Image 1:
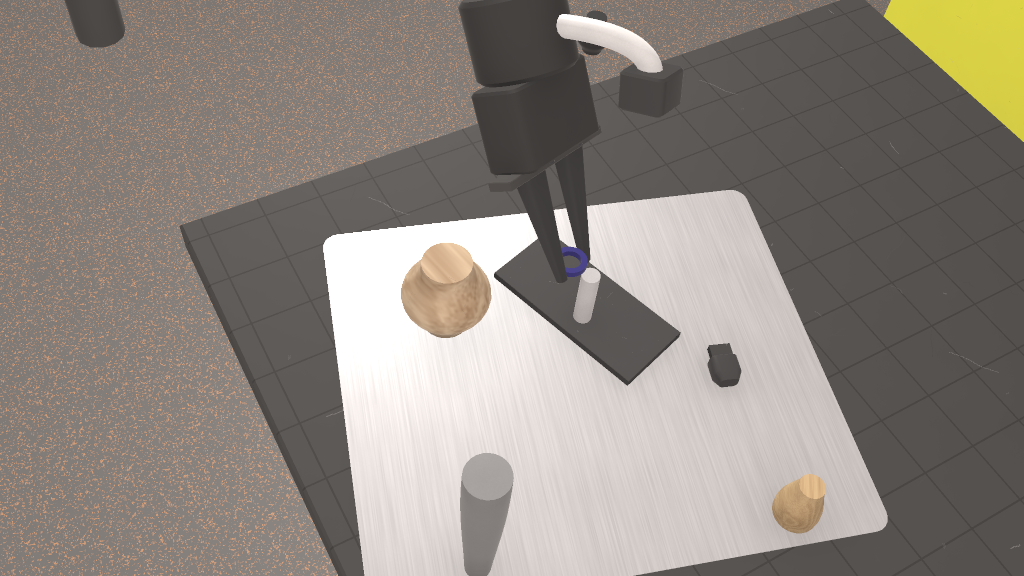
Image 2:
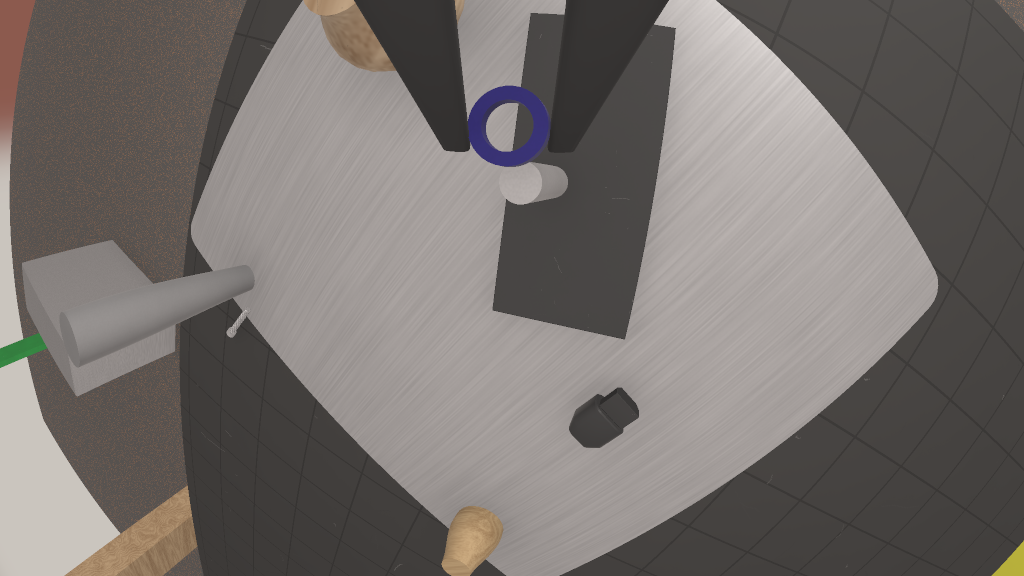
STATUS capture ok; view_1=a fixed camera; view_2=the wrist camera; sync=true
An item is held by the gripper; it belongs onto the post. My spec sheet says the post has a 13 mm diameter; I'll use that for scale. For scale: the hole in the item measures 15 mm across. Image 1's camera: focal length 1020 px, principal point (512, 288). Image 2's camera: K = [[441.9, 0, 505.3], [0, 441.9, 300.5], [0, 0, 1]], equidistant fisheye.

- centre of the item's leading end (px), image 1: (569, 264)
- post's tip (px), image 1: (591, 275)
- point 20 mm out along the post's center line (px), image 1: (595, 257)
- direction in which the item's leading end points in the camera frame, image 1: [-0.06, 0.63, 0.77]
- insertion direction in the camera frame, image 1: [-0.07, 0.59, 0.80]
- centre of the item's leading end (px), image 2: (510, 127)
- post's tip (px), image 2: (520, 182)
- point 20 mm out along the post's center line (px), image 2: (499, 183)
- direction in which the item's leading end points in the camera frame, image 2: [0.25, -0.23, 0.94]
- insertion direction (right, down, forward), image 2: [0.29, -0.26, 0.92]
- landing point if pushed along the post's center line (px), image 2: (512, 128)
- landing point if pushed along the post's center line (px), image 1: (569, 265)

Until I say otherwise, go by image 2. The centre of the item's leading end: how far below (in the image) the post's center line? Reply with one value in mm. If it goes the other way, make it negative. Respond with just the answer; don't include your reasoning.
-15.3

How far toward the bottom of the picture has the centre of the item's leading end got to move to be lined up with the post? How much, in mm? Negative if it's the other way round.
15.3

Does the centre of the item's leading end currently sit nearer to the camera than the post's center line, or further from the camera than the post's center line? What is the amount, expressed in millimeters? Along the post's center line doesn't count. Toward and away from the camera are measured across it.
5.5 mm further

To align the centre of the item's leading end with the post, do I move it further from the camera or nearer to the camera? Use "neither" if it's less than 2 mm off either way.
nearer

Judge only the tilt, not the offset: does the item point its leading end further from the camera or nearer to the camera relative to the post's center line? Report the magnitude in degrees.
2° further

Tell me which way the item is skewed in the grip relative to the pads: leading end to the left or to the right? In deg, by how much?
14° right
